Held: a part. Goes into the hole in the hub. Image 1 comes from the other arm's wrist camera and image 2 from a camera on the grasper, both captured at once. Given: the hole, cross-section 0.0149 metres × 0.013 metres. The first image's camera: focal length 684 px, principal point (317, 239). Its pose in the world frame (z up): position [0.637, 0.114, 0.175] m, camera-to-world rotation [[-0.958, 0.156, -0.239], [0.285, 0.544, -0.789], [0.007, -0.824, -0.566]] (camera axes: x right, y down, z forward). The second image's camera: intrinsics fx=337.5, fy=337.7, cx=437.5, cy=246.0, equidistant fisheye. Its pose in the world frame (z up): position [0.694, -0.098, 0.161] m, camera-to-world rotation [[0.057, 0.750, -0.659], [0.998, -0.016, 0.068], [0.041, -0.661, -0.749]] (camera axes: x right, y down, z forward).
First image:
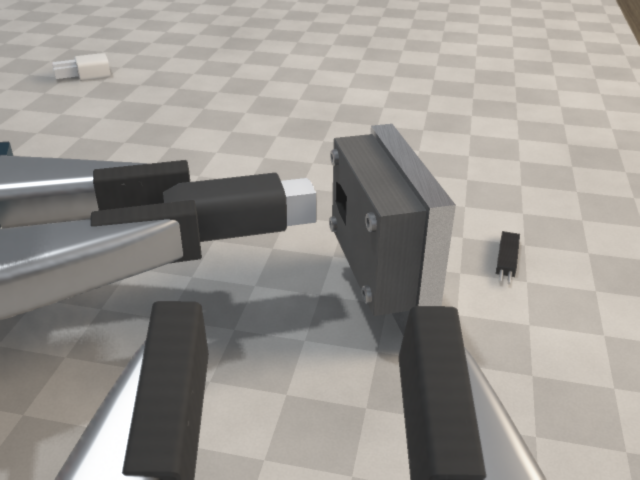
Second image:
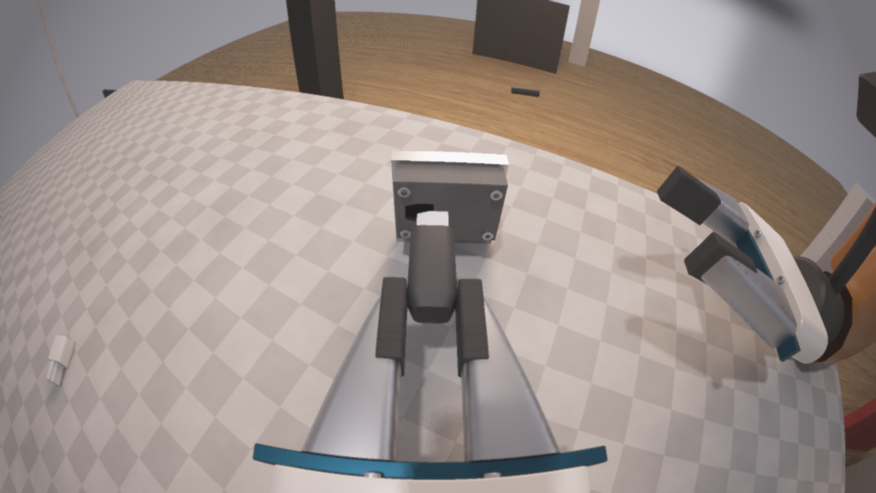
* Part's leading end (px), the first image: (311, 197)
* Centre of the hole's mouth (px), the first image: (341, 201)
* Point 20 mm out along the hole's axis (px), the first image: (289, 207)
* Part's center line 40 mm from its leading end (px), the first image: (200, 211)
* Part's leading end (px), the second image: (432, 220)
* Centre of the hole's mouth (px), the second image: (419, 212)
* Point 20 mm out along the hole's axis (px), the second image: (417, 241)
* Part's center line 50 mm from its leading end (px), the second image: (431, 311)
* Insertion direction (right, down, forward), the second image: [-0.01, -0.75, 0.66]
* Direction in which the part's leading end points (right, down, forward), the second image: [-0.01, -0.75, 0.66]
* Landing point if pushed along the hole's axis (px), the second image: (432, 202)
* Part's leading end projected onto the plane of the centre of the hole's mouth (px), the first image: (346, 193)

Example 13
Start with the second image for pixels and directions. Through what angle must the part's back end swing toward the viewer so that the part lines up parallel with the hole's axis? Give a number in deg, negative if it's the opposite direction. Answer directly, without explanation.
0

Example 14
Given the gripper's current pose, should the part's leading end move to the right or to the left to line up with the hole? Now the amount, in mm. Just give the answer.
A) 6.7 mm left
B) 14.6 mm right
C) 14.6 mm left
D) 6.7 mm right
A

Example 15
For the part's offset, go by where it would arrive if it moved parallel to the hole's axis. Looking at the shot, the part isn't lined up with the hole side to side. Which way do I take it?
Left

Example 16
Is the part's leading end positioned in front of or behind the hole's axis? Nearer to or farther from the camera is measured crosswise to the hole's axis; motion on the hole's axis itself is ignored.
In front
